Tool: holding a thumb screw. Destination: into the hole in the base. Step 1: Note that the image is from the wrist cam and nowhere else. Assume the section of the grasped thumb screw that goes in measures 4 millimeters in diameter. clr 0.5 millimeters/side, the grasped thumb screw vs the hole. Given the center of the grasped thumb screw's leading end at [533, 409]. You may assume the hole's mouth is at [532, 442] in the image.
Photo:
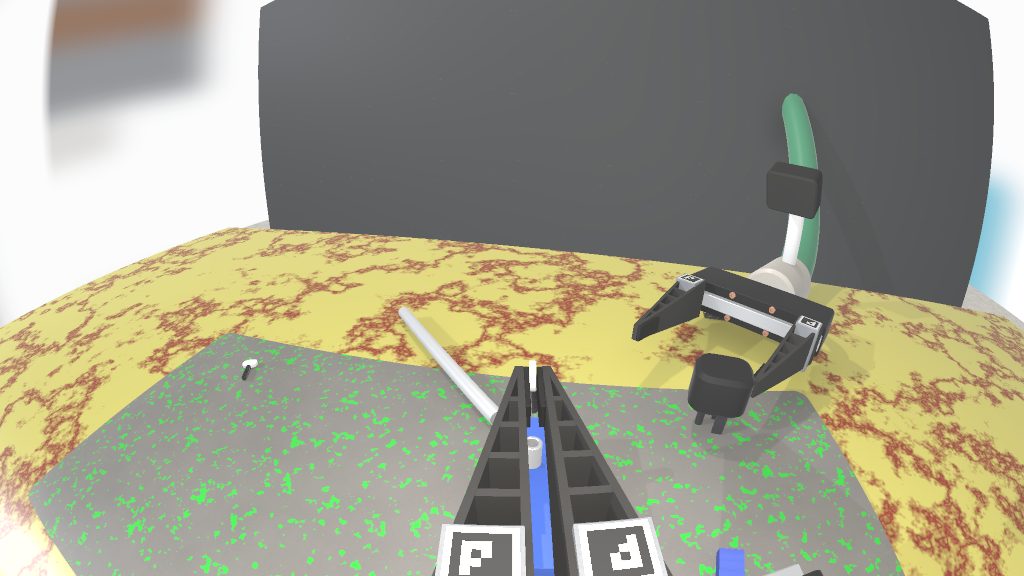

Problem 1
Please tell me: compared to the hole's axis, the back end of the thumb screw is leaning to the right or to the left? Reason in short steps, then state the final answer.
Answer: Tip at [533, 409]
20 mm back along its center line: [532, 374]
If it were straight, that would be at [535, 368]
The difference has a component of 2.1 px to the left
At about 2.73 px/mm, that's 2.1 / 2.73 = 0.8 mm
Its back end leans asin(0.8 / 20) = 2° that way, so its tip points to the right
Final answer: Left
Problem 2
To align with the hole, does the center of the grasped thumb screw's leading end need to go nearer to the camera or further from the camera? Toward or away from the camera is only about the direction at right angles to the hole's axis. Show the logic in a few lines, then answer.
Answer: Tip at [533, 409], hole at [532, 442]
Gap along the axis ≈ 10.4 mm
Pushed straight in, it lands at [532, 428]
Its miss has a component of 13.5 px further from the camera
Scale that way ≈ 1.67 px/mm
Offset = 13.5 / 1.67 = 8.1 mm
Final answer: Nearer
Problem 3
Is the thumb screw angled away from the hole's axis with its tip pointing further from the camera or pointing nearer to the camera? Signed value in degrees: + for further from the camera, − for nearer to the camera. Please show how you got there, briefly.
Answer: If it were straight, the thumb screw would be seen about 50° from end-on
It's seen about 40° from end-on
Its back end leans 50 - 40 = 10° nearer to the camera, so its tip points further from the camera
Final answer: +10
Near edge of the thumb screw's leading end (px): [533, 413]
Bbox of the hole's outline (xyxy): [526, 438, 538, 446]
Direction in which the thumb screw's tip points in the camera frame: [0.05, 0.85, 0.53]
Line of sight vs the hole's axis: 46 degrees
